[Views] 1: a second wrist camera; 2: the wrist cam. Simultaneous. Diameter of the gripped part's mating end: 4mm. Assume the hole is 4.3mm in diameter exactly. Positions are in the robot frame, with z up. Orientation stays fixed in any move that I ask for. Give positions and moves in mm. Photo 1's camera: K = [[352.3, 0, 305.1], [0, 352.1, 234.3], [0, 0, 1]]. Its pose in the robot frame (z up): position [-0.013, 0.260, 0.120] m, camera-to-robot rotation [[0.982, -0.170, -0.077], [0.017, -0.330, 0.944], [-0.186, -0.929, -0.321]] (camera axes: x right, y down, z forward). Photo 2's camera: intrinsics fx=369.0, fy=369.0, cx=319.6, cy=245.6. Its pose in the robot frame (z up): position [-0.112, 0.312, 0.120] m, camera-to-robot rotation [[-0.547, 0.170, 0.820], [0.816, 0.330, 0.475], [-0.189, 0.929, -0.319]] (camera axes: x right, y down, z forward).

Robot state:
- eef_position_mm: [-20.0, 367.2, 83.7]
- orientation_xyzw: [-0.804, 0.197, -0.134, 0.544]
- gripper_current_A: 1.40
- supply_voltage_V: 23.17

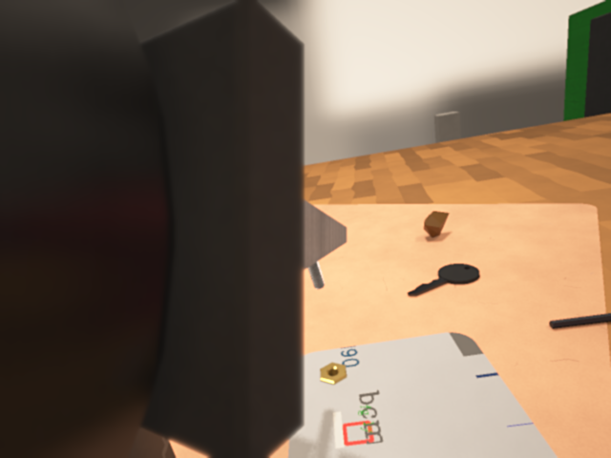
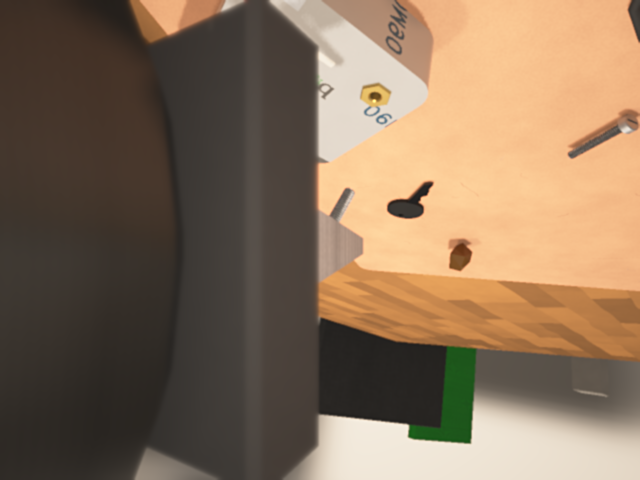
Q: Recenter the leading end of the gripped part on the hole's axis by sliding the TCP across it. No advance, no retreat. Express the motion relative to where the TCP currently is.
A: [-1.5, 2.3, 0.0]
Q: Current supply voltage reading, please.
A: 23.17 V
